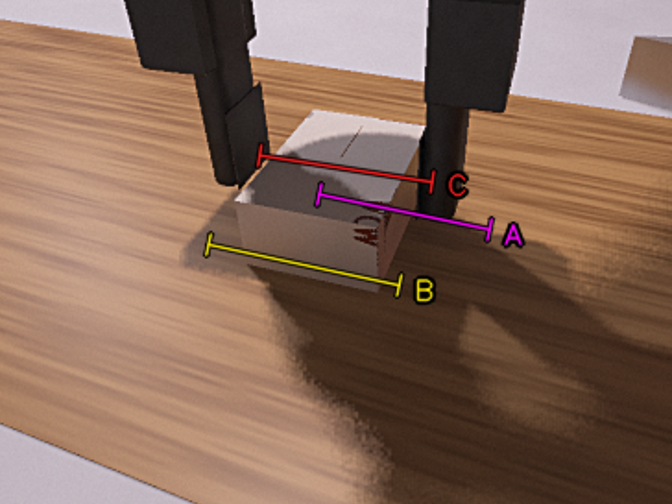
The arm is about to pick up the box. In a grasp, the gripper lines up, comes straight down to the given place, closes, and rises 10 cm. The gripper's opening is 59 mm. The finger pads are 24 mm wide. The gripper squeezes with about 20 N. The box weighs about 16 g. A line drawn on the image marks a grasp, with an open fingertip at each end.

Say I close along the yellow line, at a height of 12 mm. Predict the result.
It's held firmly, and lifts cleanly.
